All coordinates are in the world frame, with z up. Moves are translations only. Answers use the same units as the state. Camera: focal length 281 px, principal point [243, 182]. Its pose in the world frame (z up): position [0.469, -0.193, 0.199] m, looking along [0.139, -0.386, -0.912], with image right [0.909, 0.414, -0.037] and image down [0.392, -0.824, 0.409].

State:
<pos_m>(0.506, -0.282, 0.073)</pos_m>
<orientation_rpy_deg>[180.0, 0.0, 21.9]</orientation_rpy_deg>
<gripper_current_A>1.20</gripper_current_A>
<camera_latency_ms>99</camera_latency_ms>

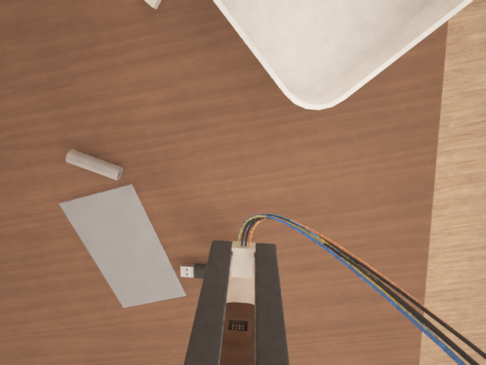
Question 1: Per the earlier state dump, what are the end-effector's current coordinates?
(0.506, -0.282, 0.073)

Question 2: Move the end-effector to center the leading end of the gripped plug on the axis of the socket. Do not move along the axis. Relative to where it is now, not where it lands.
(-0.001, 0.000, 0.007)
